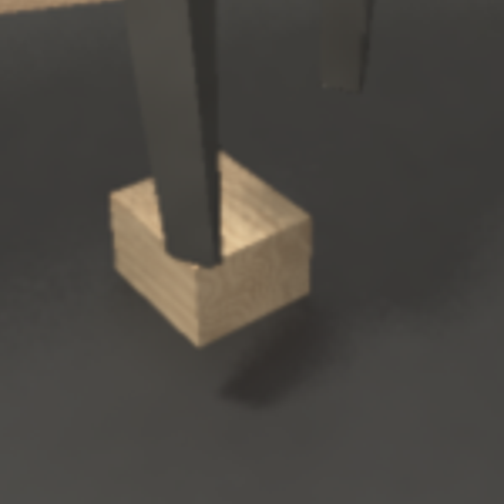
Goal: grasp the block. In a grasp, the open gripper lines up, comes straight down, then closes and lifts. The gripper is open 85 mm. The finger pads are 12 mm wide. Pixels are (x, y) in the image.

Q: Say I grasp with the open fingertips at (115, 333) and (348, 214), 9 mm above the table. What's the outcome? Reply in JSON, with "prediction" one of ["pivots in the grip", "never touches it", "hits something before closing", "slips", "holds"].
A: {"prediction": "holds"}
